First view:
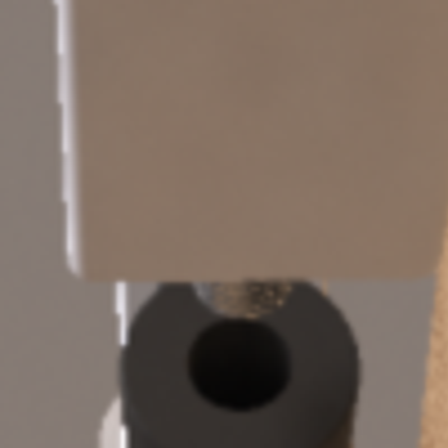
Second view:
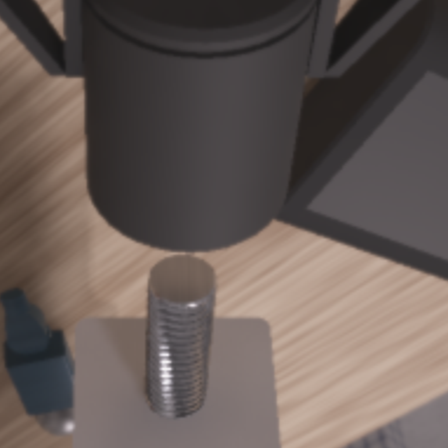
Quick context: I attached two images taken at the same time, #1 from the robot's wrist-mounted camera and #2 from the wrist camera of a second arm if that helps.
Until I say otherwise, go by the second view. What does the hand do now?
It's lined up and straight, so guide it straight in.
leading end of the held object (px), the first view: (241, 277)
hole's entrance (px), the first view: (239, 364)
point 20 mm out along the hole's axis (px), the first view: (244, 243)
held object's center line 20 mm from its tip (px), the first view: (249, 138)
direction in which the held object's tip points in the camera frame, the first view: [0.00, 0.54, 0.84]
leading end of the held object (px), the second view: (182, 278)
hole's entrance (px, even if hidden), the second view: (186, 181)
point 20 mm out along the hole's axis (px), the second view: (178, 312)
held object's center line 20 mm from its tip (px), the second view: (175, 386)
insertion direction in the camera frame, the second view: [0.00, -0.54, -0.84]
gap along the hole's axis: 14.2 mm
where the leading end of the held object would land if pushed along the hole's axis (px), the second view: (189, 182)
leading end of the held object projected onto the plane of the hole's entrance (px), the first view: (238, 361)
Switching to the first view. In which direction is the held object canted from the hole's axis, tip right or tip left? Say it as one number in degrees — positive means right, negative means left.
-1
